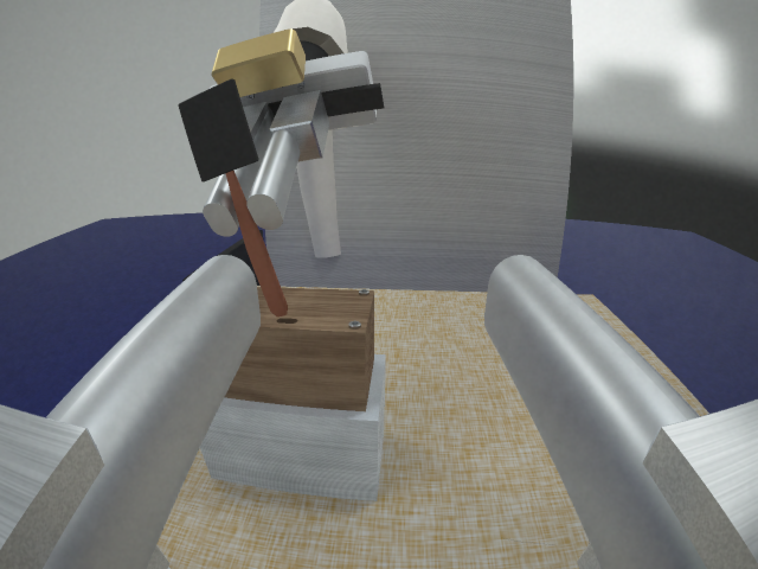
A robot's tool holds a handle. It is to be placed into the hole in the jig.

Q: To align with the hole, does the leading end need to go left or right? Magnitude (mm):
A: right, 2.4 mm

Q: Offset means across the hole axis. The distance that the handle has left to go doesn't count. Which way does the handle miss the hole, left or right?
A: left

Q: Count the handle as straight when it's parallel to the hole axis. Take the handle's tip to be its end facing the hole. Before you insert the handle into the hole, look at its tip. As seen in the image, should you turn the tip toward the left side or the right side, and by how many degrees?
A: The left side, 15.1 degrees

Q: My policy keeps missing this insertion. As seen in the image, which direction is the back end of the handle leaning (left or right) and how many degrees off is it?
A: Left, 15.1 degrees

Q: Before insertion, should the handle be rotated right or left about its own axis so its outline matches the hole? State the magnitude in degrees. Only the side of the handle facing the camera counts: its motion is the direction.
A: Can't tell exactly from this view: somewhere between 16.0 deg left and 13.0 deg right. I'd look again from closer, or from another side.

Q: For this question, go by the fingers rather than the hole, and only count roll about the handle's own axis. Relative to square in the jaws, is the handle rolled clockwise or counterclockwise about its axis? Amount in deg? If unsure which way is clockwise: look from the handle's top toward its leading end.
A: Hard to tell from this view: probably between 15.0 deg clockwise and 14.0 deg counterclockwise. I'd look again from closer, or from another side.
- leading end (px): (281, 315)
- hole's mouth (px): (287, 320)
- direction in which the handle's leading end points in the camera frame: [0.27, 0.90, 0.35]
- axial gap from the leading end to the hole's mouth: 3.2 mm
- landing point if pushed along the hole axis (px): (282, 321)
